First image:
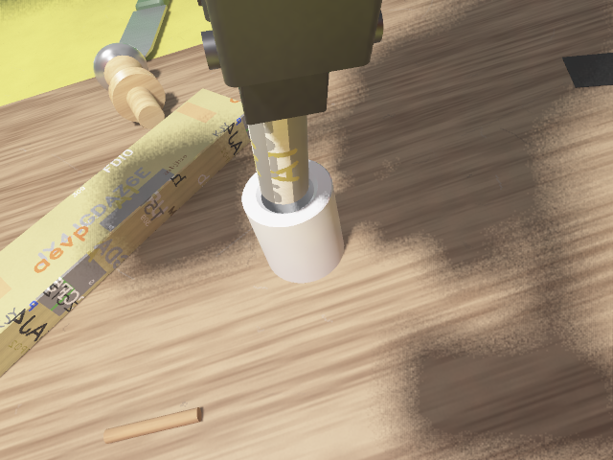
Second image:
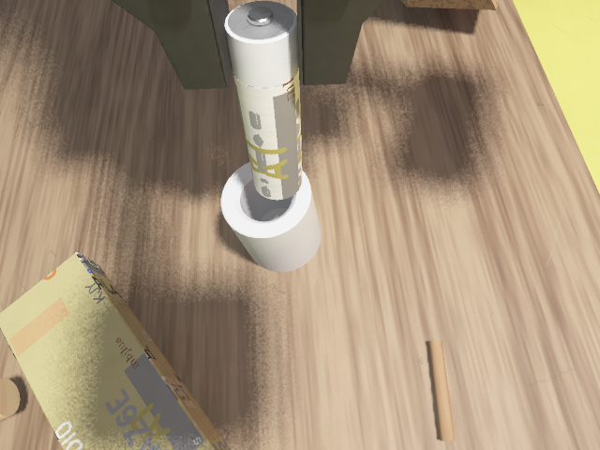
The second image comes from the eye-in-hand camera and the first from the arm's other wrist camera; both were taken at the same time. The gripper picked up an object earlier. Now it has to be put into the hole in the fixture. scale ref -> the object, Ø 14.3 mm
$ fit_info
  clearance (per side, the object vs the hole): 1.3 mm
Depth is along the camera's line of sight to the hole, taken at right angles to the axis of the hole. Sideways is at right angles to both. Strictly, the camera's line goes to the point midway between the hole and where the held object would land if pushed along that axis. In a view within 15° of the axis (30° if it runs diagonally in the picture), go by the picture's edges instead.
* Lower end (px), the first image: (284, 185)
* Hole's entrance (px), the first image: (286, 189)
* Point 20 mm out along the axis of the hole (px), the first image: (271, 140)
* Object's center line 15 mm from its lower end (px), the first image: (280, 148)
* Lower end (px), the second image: (278, 181)
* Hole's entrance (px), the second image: (265, 195)
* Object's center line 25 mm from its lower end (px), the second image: (271, 116)
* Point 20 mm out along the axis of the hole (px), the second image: (249, 159)
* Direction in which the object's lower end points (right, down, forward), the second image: [0.02, 0.54, 0.84]
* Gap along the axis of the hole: 8 mm
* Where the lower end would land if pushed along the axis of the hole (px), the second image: (282, 193)
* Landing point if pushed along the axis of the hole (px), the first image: (289, 202)
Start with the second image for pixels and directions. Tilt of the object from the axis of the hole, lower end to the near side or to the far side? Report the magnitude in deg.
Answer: 4.8° to the near side
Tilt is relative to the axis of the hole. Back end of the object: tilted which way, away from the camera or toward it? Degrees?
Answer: Away from the camera, 4.8°
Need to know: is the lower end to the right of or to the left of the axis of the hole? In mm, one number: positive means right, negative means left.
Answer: 5
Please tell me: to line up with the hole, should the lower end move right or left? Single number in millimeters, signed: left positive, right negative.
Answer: 5
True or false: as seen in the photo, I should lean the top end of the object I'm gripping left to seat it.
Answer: True
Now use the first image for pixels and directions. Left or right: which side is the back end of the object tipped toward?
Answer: Right
